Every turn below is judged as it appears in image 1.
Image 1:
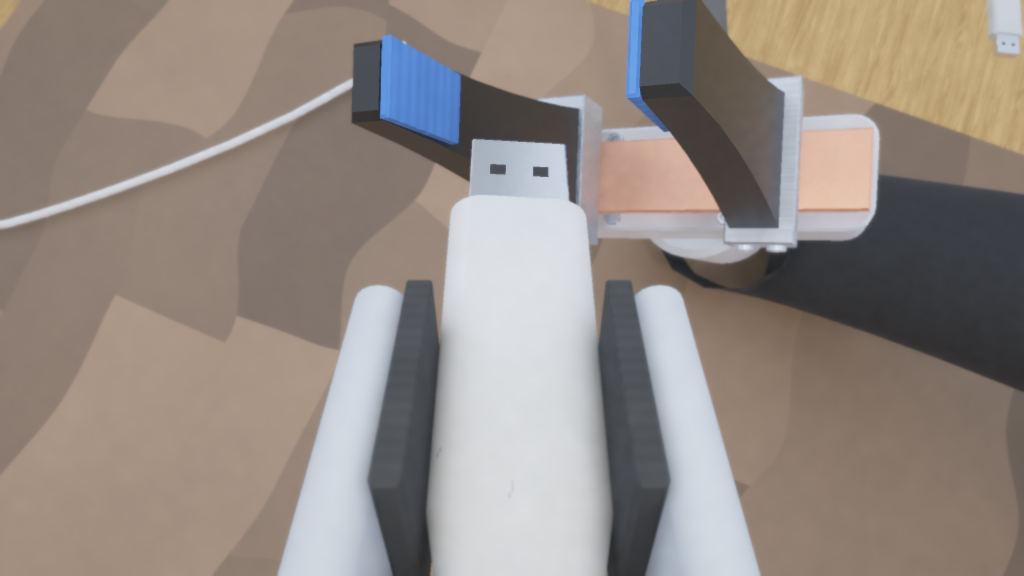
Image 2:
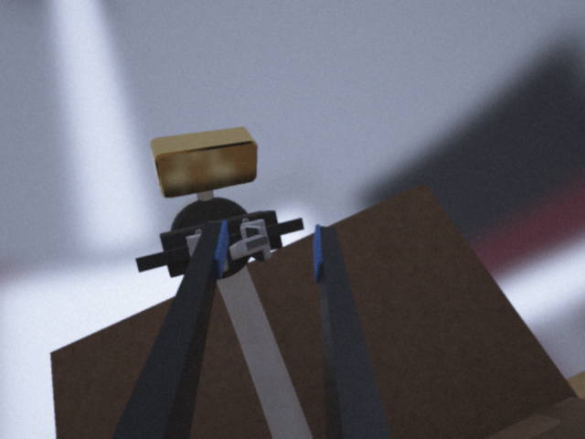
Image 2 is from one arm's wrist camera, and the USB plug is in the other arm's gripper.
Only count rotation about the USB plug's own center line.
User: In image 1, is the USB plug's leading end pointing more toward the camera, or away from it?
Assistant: away

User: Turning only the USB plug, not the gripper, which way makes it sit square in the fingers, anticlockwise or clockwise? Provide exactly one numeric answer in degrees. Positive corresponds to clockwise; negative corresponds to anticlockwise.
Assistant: -4.5
